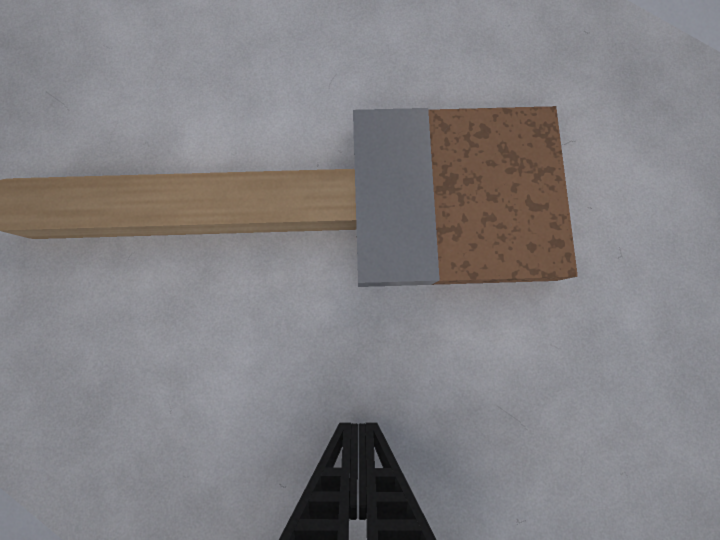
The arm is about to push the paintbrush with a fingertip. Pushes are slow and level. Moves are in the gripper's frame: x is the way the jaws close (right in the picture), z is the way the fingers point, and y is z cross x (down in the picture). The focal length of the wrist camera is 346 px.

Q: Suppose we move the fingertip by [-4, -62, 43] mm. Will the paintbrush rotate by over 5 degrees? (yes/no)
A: no
